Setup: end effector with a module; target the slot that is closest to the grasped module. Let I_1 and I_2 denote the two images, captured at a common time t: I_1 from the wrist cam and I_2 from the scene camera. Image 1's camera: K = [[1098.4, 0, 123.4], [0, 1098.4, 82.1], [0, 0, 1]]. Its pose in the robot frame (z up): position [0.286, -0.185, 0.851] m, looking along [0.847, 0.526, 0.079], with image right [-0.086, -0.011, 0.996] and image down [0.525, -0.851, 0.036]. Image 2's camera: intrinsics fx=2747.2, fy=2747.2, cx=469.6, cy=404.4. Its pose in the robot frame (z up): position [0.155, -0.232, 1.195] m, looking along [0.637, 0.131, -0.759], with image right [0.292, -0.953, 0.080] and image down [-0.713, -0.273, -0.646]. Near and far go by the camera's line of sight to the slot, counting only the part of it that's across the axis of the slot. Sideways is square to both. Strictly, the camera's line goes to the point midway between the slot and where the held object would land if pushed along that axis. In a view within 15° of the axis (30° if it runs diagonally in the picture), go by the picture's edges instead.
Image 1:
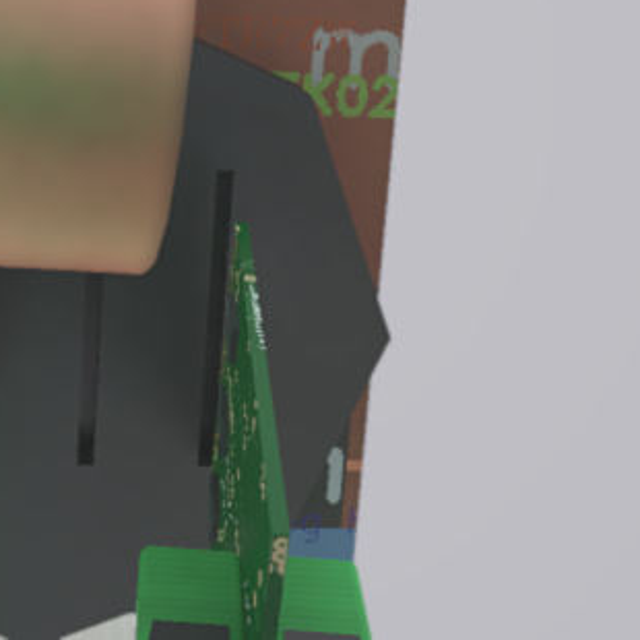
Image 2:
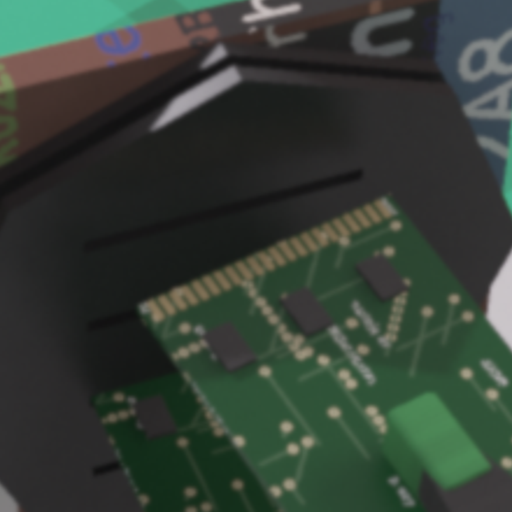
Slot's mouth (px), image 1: (215, 322)
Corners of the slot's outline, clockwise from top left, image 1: (216, 169), (234, 170), (213, 466), (197, 466)
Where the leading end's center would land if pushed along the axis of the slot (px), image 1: (215, 337)
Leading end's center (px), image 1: (227, 367)
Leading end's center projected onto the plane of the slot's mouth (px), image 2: (240, 205)
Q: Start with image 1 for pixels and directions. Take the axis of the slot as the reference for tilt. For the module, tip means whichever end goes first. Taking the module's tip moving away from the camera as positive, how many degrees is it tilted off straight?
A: -7°
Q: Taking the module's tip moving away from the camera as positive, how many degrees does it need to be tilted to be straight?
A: 7°
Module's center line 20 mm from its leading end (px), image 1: (234, 461)
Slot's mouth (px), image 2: (225, 210)
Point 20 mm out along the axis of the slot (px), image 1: (238, 380)
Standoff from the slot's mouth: 10.8 mm
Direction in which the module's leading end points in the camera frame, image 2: [-0.56, -0.72, 0.41]
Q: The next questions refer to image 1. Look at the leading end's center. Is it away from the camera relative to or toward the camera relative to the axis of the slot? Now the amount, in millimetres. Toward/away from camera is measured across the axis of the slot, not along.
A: 2.3 mm away
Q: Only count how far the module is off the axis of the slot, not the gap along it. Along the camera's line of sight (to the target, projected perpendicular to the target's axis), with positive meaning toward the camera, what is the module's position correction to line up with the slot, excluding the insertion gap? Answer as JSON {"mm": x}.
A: {"mm": 2.3}
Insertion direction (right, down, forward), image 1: [-0.07, -0.18, 0.98]
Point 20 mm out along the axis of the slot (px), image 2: (273, 296)
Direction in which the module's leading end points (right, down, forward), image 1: [0.04, -0.34, 0.94]
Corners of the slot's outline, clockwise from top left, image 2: (83, 242), (363, 168), (362, 179), (84, 253)
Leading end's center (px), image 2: (265, 251)
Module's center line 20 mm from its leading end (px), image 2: (333, 341)
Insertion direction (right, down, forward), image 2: [-0.42, -0.71, 0.56]
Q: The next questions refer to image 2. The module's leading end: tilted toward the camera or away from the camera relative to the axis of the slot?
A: Toward
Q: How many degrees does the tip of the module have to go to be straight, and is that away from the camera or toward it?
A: 9°, away from the camera
